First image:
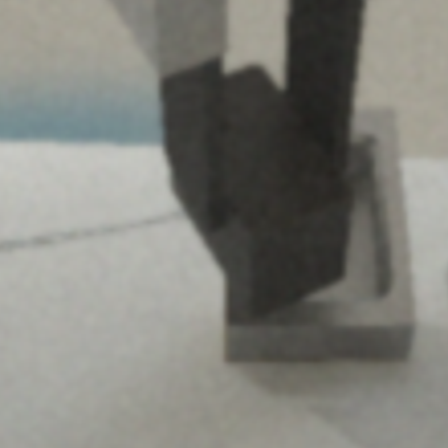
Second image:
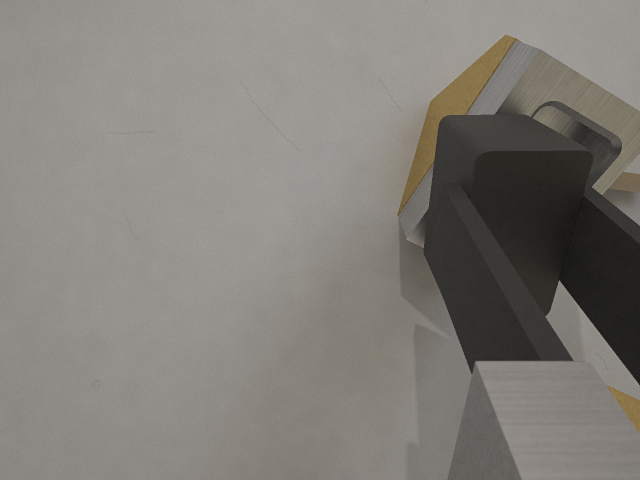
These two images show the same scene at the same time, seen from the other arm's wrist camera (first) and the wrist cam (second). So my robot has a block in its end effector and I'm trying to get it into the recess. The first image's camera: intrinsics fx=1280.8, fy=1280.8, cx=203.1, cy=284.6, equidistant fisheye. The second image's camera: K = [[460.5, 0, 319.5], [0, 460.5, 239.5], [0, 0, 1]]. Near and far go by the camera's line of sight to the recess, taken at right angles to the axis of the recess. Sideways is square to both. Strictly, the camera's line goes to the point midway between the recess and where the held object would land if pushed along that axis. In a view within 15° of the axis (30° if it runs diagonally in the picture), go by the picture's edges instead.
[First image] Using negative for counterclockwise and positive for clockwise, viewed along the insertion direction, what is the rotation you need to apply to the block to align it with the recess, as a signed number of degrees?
+27°

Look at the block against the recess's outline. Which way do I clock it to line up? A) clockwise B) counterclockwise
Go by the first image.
A

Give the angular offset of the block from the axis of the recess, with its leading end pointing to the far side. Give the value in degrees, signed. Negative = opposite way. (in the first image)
-3

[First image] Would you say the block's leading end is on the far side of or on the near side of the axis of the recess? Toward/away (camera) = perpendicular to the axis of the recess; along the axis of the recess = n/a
near side

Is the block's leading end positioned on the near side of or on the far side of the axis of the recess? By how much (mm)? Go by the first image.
near side, 9.0 mm
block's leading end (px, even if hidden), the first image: (255, 230)
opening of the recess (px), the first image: (325, 213)
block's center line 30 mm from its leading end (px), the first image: (256, 155)
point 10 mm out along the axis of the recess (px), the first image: (327, 191)
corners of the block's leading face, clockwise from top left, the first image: (168, 184), (258, 148), (347, 278), (252, 320)
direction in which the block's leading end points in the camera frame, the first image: [0.02, 0.55, 0.83]
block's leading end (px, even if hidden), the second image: (473, 191)
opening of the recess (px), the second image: (530, 192)
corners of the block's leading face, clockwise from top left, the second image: (440, 116), (531, 115), (501, 256), (423, 257)
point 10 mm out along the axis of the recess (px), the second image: (543, 205)
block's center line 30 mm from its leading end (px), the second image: (510, 235)
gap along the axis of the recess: 3.5 mm
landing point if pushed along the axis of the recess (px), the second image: (470, 187)
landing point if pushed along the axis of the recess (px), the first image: (255, 237)

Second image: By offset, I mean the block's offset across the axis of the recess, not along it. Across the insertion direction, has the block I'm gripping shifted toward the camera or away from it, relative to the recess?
It has shifted toward the camera.

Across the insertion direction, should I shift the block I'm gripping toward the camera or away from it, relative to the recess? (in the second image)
I should shift it away from the camera.
